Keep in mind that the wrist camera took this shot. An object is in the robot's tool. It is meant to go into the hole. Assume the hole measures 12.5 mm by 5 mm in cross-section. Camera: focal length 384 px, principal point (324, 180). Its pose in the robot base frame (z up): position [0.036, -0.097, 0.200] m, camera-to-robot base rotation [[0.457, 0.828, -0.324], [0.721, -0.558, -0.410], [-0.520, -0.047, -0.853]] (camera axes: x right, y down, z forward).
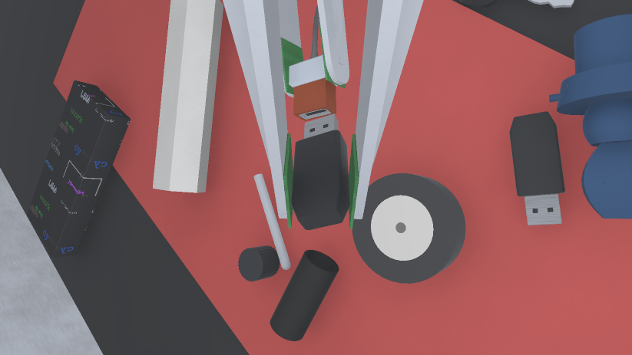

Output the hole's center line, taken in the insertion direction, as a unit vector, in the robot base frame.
[-0.89, 0.44, -0.14]
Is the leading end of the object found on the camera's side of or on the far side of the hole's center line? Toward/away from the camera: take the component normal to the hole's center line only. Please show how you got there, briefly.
Tip at (321, 122), hole at (314, 114)
Gap along the axis ≈ 11.8 mm
Pushed straight in, it lands at (321, 93)
Its miss has a component of 20.5 px towards the camera
Scale that way ≈ 1.03 px/mm
Offset = 20.5 / 1.03 = 19.9 mm
Answer: camera's side
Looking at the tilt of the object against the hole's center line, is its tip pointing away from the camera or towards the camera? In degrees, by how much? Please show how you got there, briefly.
If it were straight, the object would be seen about 68° from end-on
It's seen about 40° from end-on
Its tail end leans 68 - 40 = 28° towards the camera, so its tip points away from the camera
Answer: 28 degrees away
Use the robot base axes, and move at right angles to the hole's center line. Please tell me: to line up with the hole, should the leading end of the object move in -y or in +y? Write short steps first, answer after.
Move right ≈ -2.6 mm, along [0.44, 0.72, -0.53]
Move away from the camera ≈ 19.9 mm, along [-0.13, -0.53, -0.83]
y: -2.6 × 0.72 + 19.9 × -0.53 = -12.4 mm
Answer: -y
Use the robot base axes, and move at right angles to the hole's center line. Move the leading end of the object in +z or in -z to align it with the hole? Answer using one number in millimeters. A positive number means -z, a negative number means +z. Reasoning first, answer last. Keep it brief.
Move right ≈ -2.6 mm, along [0.44, 0.72, -0.53]
Move away from the camera ≈ 19.9 mm, along [-0.13, -0.53, -0.83]
z: -2.6 × -0.53 + 19.9 × -0.83 = -15.1 mm
Answer: 15.1
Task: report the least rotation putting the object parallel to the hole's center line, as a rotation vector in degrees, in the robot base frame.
[12, 21, -14]
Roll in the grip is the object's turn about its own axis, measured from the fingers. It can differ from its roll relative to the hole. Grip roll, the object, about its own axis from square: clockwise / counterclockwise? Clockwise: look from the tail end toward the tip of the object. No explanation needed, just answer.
counterclockwise
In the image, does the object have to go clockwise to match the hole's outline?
No.
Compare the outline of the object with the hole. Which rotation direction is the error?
Clockwise
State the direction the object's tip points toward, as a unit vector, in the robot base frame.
[-0.84, 0.16, -0.52]
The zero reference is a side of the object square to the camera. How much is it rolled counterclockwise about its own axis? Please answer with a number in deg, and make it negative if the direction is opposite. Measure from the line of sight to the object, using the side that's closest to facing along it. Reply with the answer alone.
23
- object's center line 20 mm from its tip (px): (321, 160)
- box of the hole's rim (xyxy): [299, 108, 330, 118]
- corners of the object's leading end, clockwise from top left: (304, 122), (334, 113), (338, 121), (309, 130)
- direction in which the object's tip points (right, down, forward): [0.00, -0.76, 0.66]
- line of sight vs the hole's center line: 67 degrees
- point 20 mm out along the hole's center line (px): (315, 158)
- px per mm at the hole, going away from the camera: 0.9
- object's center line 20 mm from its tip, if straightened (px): (322, 173)
